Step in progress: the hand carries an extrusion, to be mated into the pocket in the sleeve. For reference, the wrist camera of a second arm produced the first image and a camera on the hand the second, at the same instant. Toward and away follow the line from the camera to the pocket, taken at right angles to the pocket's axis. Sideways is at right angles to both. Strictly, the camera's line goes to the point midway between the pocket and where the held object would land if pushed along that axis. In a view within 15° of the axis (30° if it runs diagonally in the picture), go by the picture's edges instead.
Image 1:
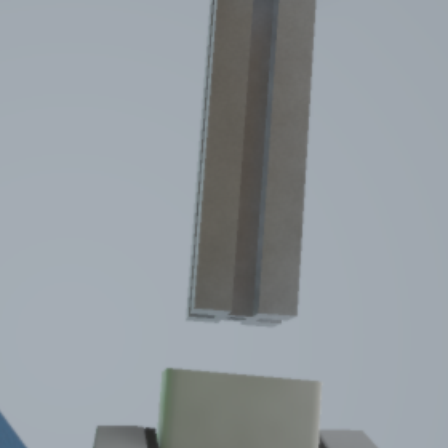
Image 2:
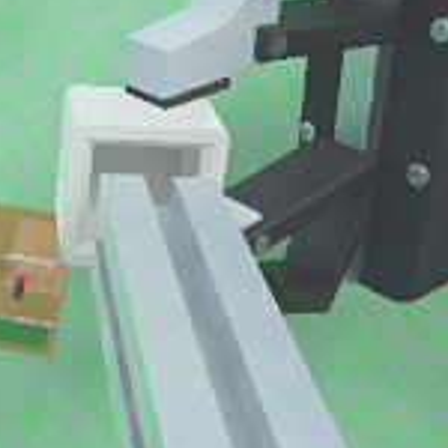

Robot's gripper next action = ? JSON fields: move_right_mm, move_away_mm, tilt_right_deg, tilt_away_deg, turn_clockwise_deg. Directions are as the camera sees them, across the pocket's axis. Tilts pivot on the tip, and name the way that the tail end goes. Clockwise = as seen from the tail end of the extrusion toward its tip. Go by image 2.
{"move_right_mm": 0.0, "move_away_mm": 0.0, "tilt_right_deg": 0, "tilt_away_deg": 0, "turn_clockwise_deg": 0}
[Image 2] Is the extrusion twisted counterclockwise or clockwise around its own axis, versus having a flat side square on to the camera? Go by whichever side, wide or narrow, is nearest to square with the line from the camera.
clockwise
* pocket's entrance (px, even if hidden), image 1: [232, 376]
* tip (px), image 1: [236, 318]
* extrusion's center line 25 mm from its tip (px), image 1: [244, 206]
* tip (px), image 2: [151, 228]
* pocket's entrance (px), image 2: [142, 200]
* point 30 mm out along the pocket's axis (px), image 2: [165, 273]
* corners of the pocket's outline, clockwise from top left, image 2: [94, 147], [204, 152], [189, 250], [84, 245]
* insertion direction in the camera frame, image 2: [0.04, -0.46, 0.89]
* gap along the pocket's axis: 13 mm
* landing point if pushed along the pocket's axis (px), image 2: [142, 200]
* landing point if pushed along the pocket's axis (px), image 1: [232, 376]
